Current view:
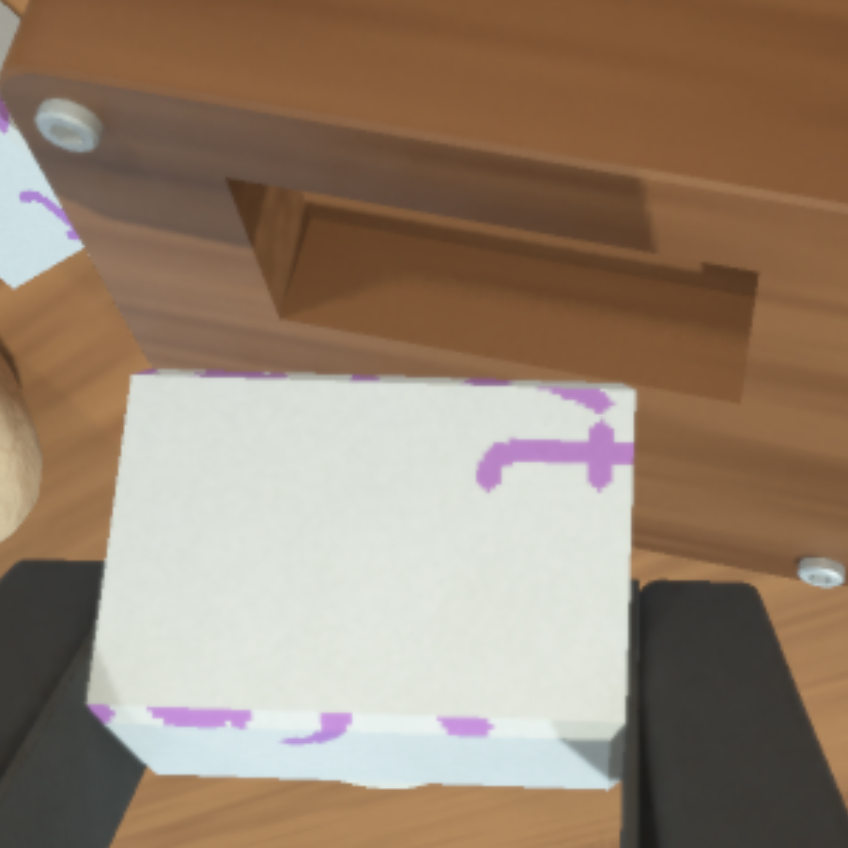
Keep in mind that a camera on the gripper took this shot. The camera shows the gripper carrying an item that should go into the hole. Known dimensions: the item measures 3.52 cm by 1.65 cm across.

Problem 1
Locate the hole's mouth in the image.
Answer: (498, 297)

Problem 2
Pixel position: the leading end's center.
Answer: (396, 419)

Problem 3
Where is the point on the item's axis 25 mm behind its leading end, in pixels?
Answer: (370, 747)

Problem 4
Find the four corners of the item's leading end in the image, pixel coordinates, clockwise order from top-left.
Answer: (150, 368), (621, 383), (618, 465), (195, 452)

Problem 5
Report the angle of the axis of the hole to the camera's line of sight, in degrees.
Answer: 62 degrees

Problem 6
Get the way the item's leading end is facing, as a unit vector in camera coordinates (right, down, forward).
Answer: [0.04, -0.94, 0.33]

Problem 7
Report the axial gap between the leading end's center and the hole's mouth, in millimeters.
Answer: 14 mm

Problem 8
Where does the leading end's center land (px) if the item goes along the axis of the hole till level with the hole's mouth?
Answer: (441, 260)

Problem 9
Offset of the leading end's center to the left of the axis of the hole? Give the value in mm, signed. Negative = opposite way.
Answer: 5

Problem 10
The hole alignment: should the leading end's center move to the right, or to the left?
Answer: right

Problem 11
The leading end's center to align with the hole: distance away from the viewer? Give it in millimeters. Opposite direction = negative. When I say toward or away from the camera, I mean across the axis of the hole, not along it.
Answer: 3

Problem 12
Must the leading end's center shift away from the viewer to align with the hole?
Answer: yes

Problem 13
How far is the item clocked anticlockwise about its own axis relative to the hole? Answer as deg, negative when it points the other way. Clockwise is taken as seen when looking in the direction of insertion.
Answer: -1

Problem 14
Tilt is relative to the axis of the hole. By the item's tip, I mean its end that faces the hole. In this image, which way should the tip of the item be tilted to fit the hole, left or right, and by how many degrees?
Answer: Right, 10 degrees

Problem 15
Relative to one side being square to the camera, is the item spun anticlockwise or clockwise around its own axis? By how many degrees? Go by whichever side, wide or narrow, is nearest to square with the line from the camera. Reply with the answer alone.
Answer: anticlockwise, 8 degrees
